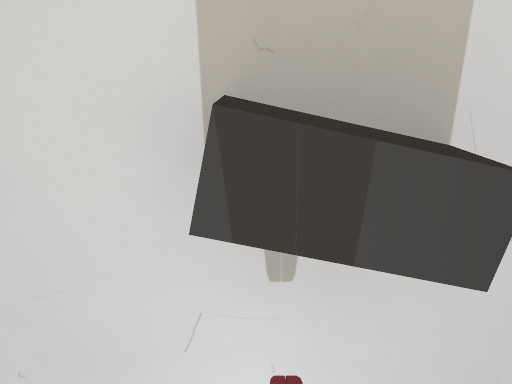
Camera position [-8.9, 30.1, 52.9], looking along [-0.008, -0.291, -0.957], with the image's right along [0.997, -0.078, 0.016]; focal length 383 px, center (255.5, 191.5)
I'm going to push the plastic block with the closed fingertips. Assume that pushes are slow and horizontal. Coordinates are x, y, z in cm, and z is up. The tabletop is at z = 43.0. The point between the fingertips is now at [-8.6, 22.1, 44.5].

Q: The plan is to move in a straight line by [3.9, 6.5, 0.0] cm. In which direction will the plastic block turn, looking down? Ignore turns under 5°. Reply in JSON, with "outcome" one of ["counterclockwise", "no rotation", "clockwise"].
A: {"outcome": "counterclockwise"}

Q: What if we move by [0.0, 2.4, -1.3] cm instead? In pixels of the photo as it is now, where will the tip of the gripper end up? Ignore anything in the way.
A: [276, 280]
